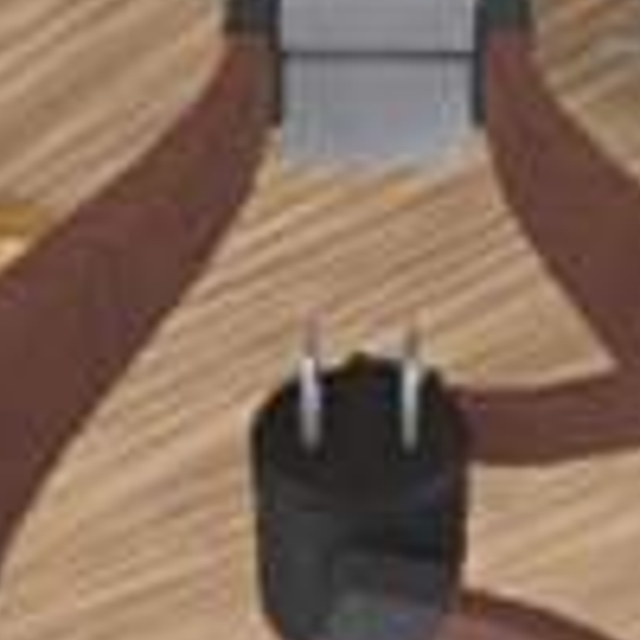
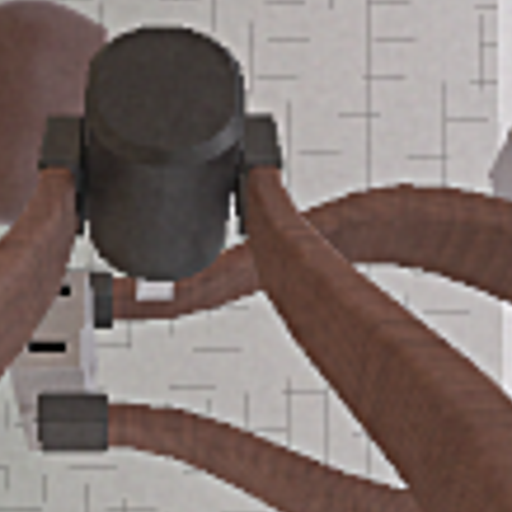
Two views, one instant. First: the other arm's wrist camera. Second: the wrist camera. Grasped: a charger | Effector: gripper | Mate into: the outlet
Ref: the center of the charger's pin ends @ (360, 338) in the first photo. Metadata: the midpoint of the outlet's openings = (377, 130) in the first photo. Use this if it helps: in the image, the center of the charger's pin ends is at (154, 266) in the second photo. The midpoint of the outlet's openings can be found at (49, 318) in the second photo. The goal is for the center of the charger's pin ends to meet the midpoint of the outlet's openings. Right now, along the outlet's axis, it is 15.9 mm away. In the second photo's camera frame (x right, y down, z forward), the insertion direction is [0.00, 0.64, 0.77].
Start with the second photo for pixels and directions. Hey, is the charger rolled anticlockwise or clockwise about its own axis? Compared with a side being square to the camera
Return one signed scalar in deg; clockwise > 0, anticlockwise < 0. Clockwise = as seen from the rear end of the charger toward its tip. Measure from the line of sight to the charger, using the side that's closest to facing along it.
-3

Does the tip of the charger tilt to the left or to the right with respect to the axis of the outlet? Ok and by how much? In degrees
3 deg left

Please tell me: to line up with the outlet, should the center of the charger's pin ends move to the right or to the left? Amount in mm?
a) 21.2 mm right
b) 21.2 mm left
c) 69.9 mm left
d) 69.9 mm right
b

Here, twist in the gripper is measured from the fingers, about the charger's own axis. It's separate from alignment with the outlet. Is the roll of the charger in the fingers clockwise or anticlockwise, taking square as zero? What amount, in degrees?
0 deg
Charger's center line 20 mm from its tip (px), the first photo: (360, 447)
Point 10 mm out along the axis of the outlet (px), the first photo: (376, 188)
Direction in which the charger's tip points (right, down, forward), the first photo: [0.01, -0.85, -0.53]
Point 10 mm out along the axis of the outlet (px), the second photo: (45, 291)
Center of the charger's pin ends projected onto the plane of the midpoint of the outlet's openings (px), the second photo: (154, 309)
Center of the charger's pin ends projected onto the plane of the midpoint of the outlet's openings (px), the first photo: (360, 246)

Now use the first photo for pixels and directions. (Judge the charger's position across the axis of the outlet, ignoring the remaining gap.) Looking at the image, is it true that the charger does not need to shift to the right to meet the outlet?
No
